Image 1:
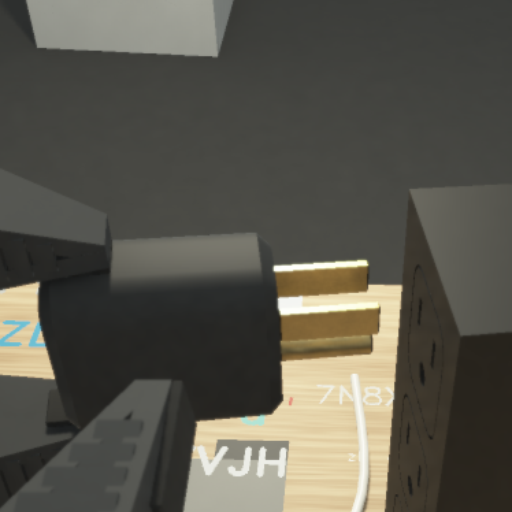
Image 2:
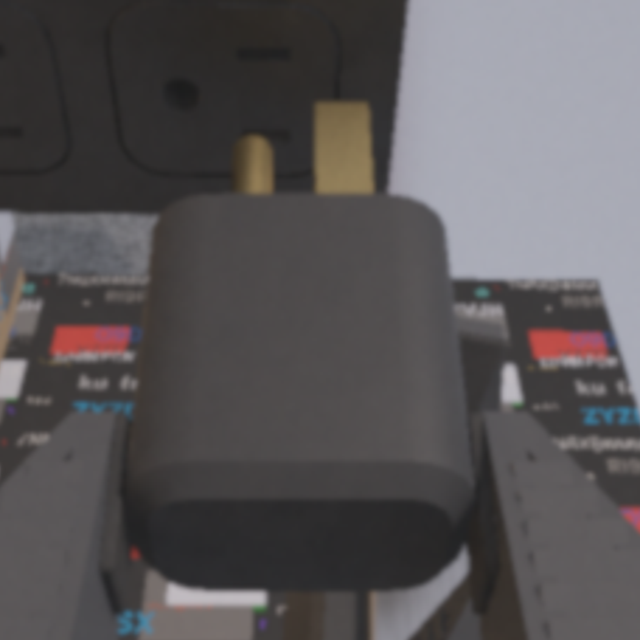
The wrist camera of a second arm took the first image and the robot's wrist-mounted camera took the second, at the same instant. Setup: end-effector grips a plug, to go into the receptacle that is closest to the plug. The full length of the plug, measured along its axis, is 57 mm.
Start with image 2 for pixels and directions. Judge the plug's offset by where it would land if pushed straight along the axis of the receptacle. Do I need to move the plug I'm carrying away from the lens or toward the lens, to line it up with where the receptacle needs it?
I need to move it away from the lens.

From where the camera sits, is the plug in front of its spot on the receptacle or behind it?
in front

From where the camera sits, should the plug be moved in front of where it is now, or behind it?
behind

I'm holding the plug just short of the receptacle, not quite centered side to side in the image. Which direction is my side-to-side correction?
Leftward.
